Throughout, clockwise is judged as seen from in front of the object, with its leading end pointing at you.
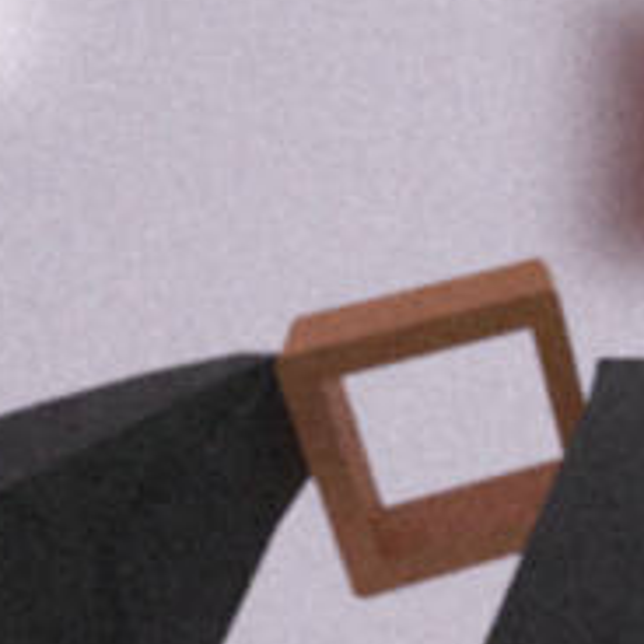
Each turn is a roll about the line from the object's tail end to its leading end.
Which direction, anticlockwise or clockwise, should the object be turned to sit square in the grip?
anticlockwise
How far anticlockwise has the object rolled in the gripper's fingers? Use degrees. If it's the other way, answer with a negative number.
-12
